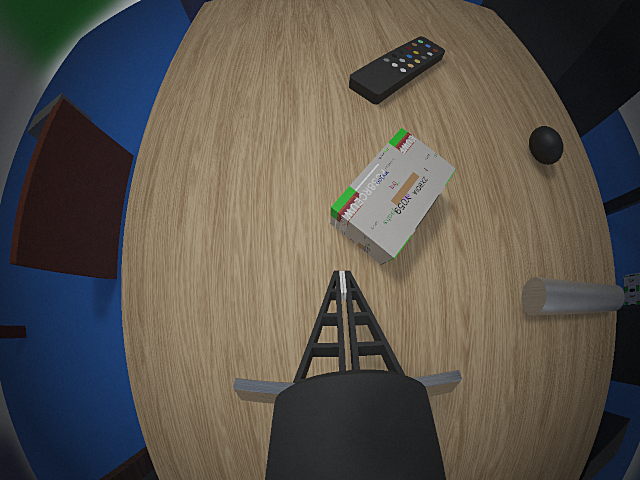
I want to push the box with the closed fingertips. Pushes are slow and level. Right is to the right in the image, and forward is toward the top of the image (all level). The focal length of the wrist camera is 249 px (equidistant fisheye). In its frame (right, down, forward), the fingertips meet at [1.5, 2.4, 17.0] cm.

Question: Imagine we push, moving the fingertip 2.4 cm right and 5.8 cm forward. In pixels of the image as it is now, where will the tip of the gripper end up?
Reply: [372, 195]

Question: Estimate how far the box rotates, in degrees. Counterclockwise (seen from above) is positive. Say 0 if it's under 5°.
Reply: -13
